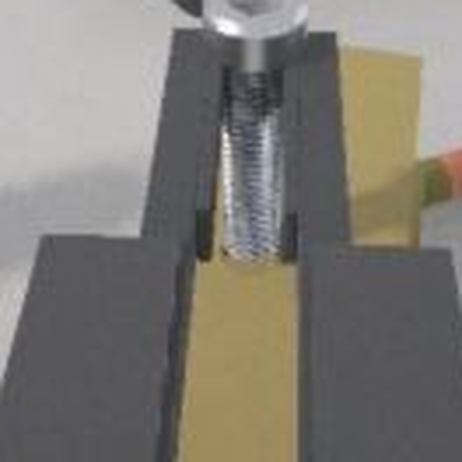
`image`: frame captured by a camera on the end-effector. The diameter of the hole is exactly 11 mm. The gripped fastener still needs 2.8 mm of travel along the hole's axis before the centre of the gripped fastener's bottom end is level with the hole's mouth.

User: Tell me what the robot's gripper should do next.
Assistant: It's lined up and straight, so slide it straight in.
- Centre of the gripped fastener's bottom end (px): x=251, y=240
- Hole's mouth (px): x=251, y=250
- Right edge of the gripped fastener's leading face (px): x=277, y=241
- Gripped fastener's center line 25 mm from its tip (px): x=253, y=145
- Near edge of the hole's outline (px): x=250, y=276
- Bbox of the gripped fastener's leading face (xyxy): [225, 219, 277, 263]
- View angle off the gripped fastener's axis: 36.7 degrees
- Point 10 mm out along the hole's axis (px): x=251, y=215
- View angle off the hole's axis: 35.8 degrees
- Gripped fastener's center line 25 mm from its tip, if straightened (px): x=253, y=146
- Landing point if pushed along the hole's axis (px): x=251, y=250
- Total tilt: 0.3 degrees
